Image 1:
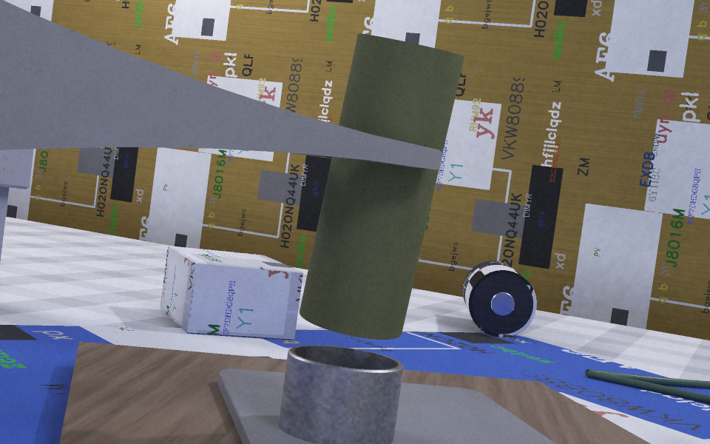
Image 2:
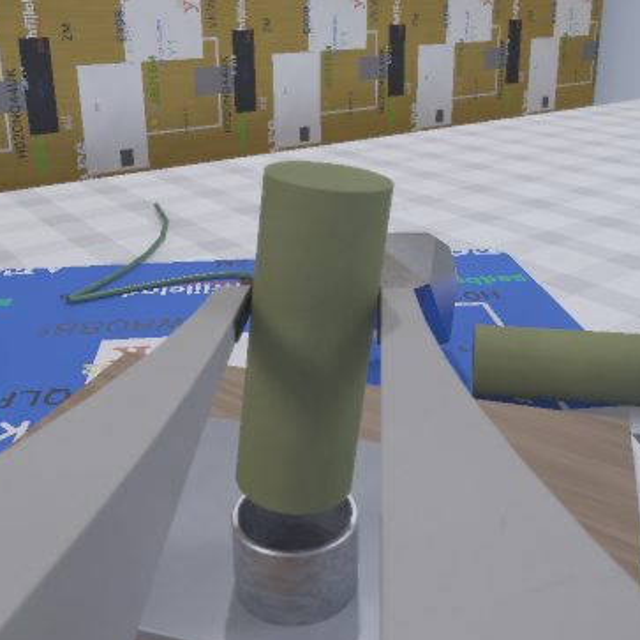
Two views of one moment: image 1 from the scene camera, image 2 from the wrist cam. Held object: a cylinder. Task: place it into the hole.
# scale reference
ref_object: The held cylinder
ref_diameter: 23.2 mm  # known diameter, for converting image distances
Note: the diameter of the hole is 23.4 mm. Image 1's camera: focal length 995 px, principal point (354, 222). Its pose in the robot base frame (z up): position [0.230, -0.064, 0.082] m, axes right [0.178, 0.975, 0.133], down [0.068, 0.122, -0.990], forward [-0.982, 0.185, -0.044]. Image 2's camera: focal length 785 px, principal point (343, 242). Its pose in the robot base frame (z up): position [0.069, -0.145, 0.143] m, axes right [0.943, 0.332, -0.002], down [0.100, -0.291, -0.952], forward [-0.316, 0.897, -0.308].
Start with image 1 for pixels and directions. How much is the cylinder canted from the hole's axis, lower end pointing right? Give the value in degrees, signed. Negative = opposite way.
-5
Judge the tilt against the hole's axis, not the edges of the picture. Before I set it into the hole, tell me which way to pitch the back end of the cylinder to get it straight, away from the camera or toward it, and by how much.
Away from the camera by 5°
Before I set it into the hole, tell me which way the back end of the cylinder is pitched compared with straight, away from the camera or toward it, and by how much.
Toward the camera by 5°
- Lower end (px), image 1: (350, 322)
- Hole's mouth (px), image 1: (346, 357)
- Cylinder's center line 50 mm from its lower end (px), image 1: (399, 100)
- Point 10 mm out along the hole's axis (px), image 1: (352, 312)
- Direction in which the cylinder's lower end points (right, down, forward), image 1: [-0.21, 0.97, 0.14]
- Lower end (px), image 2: (293, 478)
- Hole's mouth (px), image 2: (295, 511)
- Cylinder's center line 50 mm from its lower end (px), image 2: (321, 239)
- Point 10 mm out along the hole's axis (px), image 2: (294, 468)
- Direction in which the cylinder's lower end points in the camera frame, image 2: [-0.12, 0.95, 0.29]
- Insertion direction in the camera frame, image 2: [0.00, 0.95, 0.31]
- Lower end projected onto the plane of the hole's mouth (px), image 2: (294, 511)
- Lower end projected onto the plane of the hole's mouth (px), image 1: (345, 357)
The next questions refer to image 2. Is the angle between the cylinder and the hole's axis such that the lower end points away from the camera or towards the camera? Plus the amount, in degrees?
Towards, 1°
